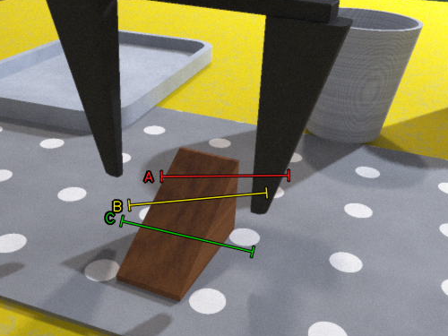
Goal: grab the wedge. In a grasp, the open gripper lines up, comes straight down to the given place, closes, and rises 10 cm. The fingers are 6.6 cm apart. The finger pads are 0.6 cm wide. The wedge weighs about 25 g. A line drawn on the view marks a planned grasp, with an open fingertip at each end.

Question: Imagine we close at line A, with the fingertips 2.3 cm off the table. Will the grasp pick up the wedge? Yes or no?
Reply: No
